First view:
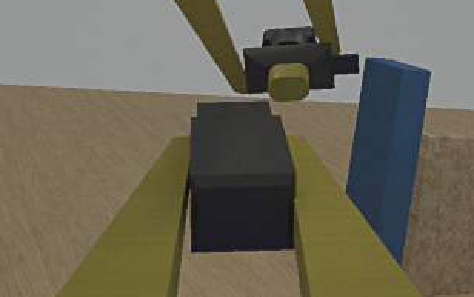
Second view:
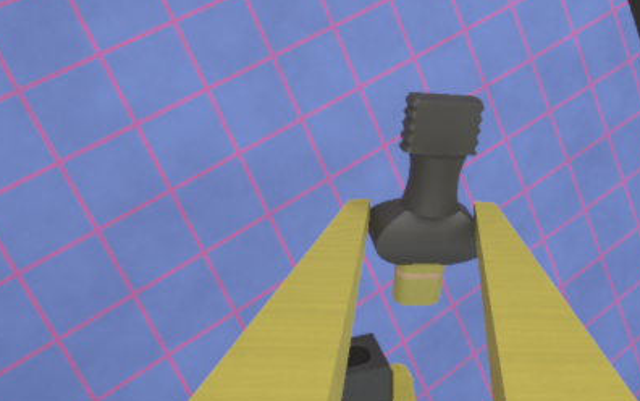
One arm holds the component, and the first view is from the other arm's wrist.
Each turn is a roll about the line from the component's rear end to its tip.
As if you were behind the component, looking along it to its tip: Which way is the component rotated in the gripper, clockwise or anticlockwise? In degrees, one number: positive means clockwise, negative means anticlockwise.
-16
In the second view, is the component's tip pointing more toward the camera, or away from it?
Away
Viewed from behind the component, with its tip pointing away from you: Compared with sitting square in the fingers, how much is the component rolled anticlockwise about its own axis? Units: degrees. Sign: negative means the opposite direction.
16
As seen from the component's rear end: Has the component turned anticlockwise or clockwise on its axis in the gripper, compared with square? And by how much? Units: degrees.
Anticlockwise, 16°
